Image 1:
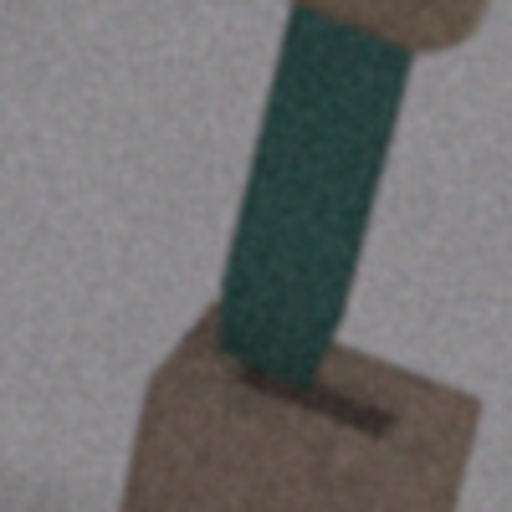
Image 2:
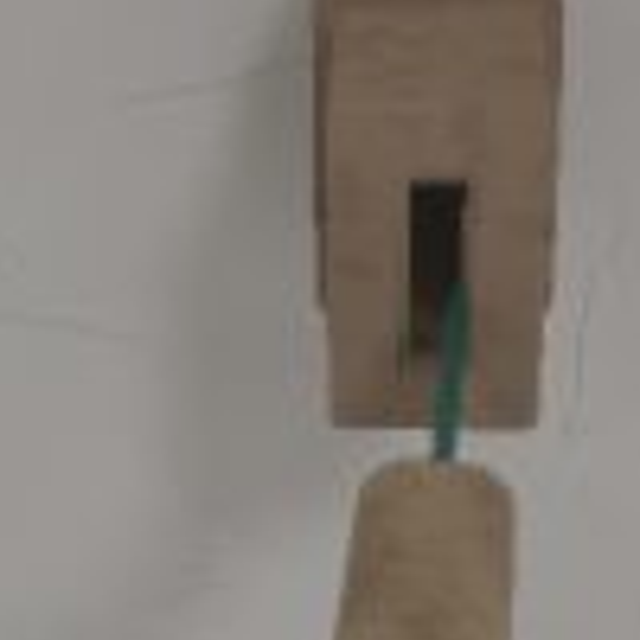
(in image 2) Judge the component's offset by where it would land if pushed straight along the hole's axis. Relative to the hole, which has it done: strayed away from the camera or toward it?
away

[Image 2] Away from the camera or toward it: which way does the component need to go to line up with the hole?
toward

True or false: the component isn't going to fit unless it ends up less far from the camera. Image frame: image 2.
True

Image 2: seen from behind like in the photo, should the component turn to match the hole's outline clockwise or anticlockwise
anticlockwise

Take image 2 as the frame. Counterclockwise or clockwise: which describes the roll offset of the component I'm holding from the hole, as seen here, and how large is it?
Clockwise, 4°.

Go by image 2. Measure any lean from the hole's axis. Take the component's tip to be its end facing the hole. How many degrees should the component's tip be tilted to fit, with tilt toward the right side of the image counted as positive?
-3°

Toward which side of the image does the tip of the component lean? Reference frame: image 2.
Right

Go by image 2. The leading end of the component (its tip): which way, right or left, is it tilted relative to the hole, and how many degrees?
Right, 3°

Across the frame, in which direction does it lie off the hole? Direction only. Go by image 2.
right

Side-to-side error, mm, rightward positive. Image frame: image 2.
1.4 mm
